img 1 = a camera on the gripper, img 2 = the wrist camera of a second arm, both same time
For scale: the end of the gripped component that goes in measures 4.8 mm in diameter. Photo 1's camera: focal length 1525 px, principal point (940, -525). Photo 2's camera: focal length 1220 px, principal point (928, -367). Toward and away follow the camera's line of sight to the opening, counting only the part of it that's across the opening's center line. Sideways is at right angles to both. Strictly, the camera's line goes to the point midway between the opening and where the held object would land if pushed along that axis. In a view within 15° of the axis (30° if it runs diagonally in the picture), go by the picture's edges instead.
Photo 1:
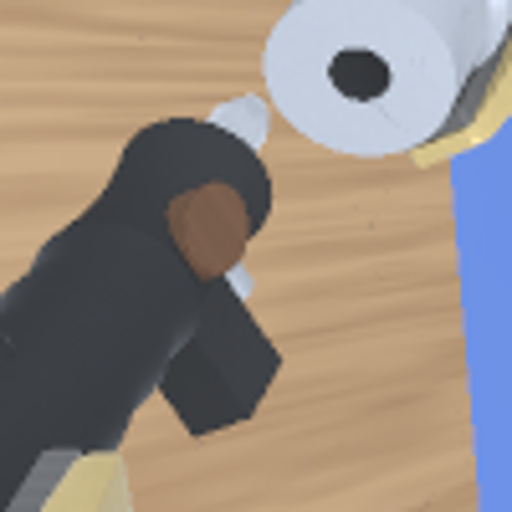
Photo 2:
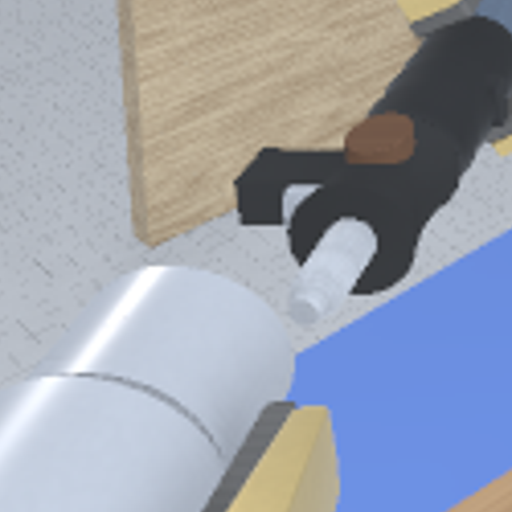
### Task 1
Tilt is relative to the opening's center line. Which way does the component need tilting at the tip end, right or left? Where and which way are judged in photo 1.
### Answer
Left
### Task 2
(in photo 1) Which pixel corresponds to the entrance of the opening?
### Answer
(359, 74)
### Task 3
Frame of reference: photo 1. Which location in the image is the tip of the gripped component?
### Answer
(252, 108)
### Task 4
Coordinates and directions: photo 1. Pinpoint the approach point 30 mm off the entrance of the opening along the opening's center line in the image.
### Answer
(197, 349)
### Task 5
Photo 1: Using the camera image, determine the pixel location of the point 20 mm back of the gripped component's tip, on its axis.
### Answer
(114, 295)
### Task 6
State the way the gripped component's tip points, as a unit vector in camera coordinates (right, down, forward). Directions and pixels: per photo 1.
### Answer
[0.06, -0.27, 0.96]
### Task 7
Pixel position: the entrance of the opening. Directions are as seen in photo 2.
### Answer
(187, 353)
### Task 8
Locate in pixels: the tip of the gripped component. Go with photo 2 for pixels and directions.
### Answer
(303, 313)
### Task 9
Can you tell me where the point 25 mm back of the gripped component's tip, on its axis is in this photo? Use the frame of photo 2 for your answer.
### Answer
(422, 135)
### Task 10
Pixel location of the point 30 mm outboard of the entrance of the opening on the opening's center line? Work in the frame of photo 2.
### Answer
(354, 113)
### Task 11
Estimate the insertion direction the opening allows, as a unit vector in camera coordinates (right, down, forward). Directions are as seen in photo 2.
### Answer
[0.00, 0.27, -0.96]
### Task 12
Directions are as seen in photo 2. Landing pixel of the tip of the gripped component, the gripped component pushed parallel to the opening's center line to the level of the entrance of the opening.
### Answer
(254, 393)
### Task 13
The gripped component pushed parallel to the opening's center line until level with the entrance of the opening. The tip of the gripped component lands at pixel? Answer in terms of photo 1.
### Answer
(293, 48)
